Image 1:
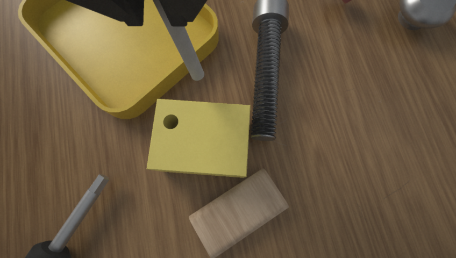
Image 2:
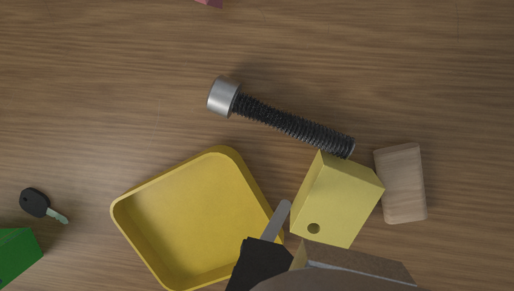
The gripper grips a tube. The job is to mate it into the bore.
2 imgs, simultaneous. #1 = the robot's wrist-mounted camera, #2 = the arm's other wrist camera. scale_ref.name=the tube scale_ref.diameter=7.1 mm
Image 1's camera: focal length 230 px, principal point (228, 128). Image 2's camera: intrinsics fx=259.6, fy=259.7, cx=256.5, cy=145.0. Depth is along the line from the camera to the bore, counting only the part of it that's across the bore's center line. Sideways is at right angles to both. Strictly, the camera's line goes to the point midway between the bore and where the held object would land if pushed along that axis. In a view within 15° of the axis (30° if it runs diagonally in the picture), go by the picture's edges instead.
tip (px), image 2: (285, 204)
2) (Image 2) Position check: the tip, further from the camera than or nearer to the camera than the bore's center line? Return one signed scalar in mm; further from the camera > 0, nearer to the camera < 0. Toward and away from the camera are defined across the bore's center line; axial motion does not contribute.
-22.7
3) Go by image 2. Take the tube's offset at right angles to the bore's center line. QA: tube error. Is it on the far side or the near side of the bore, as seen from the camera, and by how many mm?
Near side, 22.7 mm
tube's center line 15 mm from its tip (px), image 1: (188, 55)
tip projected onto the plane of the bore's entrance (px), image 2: (286, 197)
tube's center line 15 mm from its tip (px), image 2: (277, 219)
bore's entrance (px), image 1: (170, 121)
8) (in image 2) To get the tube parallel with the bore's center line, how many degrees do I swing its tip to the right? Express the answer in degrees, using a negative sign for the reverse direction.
-16.3
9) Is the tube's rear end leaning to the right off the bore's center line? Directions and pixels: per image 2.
no
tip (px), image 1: (198, 75)
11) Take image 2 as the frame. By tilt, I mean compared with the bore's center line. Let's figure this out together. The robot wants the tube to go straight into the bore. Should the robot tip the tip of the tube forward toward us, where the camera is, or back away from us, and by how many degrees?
Back away from us, 5.1 degrees.
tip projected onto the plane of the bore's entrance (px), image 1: (199, 81)
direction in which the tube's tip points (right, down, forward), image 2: [0.40, -0.39, 0.83]
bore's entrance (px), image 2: (313, 228)
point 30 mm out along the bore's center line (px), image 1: (153, 103)
